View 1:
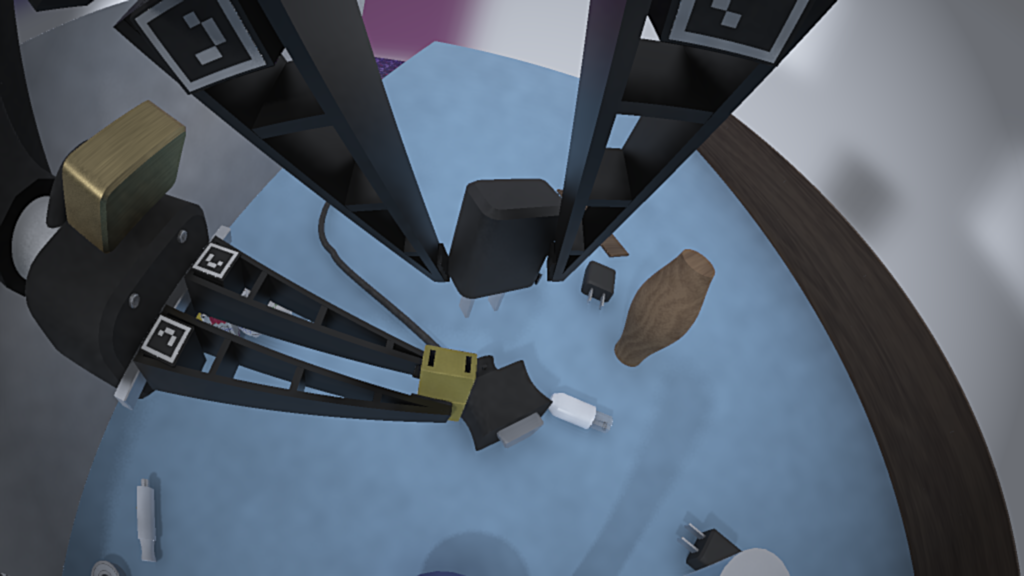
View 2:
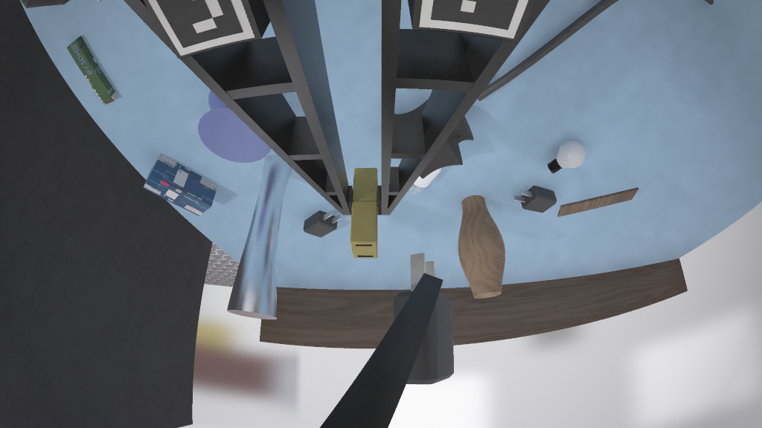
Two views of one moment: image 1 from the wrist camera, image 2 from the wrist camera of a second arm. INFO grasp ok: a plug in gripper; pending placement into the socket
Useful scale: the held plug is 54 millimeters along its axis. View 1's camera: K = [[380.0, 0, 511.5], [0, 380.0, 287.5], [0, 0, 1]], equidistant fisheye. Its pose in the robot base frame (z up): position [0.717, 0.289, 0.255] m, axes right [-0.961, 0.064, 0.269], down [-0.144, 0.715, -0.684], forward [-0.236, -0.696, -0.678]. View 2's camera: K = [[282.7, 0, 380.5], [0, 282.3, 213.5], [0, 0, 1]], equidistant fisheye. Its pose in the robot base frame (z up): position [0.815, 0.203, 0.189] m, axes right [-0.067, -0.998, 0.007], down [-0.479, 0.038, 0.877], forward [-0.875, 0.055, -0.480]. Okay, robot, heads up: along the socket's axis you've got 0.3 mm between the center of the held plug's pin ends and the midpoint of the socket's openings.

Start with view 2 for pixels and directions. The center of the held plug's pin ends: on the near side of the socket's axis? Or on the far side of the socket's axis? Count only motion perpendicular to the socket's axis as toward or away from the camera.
Far side
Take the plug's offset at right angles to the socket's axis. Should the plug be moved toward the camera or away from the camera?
toward the camera
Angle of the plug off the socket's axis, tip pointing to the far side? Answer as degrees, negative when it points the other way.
-1
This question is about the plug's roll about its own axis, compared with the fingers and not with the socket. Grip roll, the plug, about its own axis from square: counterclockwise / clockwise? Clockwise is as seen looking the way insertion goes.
Counterclockwise
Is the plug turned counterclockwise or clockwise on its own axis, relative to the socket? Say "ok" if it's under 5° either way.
Counterclockwise
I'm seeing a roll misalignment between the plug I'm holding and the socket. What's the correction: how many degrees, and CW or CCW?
29° CW
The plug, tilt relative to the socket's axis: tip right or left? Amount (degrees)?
Right, 1°
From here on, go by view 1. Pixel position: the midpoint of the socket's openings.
(450, 361)
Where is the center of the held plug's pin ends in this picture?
(478, 308)
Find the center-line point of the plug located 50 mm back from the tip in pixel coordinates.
(516, 204)
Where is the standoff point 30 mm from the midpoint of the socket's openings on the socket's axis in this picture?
(465, 304)
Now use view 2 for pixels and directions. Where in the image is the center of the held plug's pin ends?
(422, 257)
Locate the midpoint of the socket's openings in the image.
(364, 251)
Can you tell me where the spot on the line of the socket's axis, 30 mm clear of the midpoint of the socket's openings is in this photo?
(363, 321)
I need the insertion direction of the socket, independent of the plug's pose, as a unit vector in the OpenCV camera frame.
[0.00, -0.88, 0.48]
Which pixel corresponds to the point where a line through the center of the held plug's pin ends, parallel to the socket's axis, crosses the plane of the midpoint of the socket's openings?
(422, 257)
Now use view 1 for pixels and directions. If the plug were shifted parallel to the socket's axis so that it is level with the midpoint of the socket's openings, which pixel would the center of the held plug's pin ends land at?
(478, 309)
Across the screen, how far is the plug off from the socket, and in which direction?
4.4 mm to the right
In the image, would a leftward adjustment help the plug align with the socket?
Yes
